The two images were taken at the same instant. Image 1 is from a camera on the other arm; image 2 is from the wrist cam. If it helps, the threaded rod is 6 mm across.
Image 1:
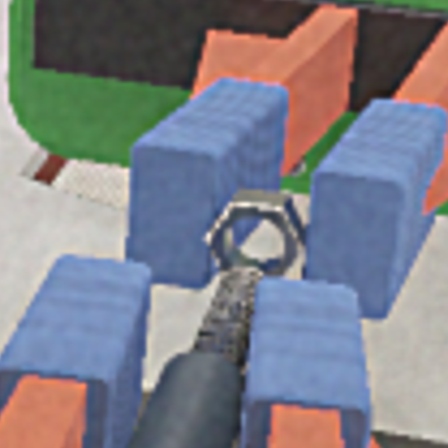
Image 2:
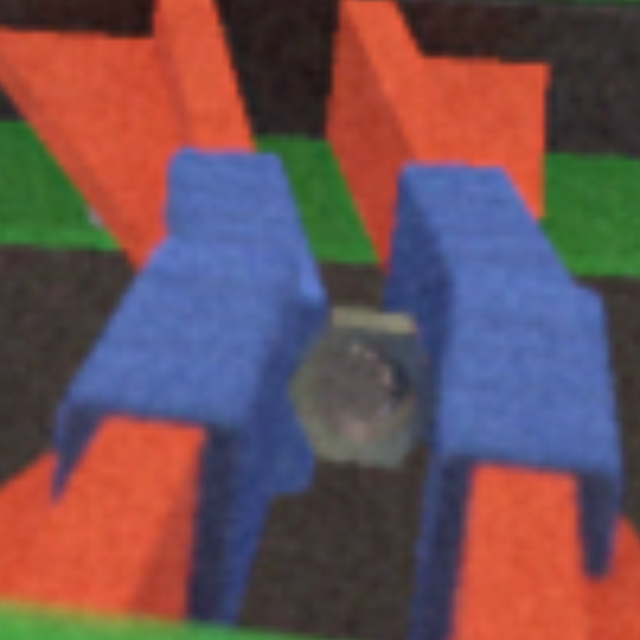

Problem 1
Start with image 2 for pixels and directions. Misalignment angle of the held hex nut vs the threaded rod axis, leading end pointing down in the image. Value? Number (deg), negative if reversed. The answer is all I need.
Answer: -18.7
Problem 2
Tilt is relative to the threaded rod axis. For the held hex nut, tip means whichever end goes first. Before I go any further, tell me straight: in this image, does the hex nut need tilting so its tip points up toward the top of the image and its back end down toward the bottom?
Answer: No
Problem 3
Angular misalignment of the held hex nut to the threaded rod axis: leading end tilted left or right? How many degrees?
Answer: 2.4° left
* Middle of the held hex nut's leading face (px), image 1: [254, 246]
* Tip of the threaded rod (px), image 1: [247, 287]
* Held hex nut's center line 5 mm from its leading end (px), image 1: [261, 231]
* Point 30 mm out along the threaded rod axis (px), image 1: [312, 132]
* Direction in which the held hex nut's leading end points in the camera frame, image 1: [-0.22, 0.39, -0.89]
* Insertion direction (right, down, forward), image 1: [-0.30, 0.65, -0.70]
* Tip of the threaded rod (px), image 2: [351, 388]
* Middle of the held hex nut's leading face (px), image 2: [363, 375]
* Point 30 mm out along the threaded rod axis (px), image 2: [338, 368]
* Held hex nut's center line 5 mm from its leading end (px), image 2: [364, 395]
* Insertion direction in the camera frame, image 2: [0.05, 0.05, 1.00]
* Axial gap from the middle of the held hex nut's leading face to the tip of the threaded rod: 6.0 mm
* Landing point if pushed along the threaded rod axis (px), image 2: [365, 379]
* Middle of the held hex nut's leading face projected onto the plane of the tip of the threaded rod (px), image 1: [239, 280]
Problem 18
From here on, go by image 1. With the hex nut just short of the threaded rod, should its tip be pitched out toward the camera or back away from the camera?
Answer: Back away from the camera
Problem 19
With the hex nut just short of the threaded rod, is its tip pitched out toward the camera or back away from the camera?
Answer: Out toward the camera
